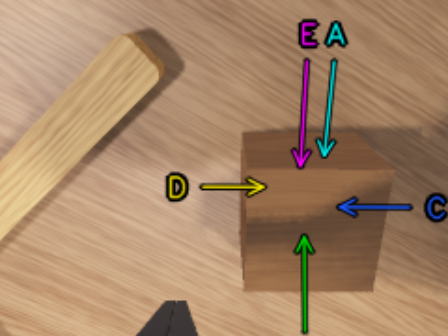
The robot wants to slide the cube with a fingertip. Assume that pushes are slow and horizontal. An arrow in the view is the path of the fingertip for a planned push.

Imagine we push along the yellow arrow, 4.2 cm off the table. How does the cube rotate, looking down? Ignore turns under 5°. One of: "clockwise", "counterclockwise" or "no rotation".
clockwise
